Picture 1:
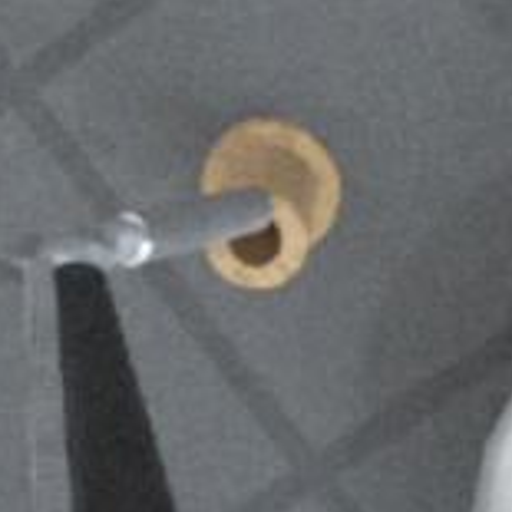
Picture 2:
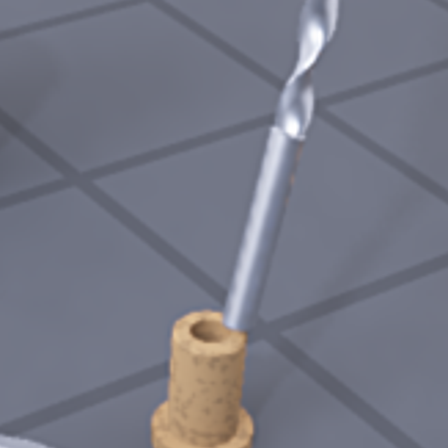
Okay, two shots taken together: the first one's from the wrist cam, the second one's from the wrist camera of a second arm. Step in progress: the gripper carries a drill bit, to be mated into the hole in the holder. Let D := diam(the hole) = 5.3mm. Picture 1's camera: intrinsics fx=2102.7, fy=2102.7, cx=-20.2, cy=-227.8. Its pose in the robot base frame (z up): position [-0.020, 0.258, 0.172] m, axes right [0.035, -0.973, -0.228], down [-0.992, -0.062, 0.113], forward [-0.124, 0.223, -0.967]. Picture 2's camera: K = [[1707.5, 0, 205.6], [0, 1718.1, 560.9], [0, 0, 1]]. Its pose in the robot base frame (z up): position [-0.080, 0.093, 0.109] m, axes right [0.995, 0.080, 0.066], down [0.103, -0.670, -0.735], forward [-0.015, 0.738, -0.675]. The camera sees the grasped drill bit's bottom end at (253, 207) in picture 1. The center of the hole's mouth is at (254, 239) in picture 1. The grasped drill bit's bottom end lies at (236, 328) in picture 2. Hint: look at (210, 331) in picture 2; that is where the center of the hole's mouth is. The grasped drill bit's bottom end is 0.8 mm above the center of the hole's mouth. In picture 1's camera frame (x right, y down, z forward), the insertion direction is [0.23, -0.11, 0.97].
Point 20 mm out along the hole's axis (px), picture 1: (229, 318)
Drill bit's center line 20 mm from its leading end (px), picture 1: (154, 232)
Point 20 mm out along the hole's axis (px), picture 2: (221, 192)
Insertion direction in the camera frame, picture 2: [-0.07, 0.73, 0.68]
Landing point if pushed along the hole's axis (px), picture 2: (236, 333)
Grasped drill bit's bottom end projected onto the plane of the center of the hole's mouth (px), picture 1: (254, 204)
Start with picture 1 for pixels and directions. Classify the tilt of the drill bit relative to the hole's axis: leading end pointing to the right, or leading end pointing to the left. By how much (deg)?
Right, 21 degrees
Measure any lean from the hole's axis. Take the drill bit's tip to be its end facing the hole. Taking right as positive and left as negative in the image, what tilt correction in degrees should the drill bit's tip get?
-21°
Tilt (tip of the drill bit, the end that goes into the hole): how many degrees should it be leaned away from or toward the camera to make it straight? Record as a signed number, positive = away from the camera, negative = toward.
-4°
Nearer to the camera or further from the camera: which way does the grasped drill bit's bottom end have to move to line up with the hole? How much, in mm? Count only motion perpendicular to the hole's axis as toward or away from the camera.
Further, 3.2 mm
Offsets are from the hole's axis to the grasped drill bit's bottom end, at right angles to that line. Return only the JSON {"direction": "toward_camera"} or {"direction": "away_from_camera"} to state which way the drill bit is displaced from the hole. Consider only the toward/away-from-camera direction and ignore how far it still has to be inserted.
{"direction": "toward_camera"}
